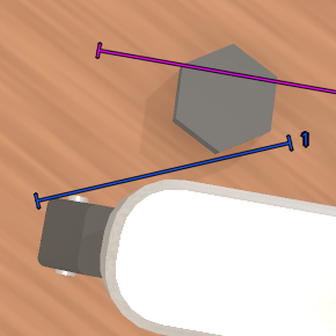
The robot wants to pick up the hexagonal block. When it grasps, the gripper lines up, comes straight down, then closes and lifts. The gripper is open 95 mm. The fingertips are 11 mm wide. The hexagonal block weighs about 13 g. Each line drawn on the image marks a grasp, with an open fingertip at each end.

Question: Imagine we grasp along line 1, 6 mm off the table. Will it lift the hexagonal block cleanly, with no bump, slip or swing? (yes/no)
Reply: no
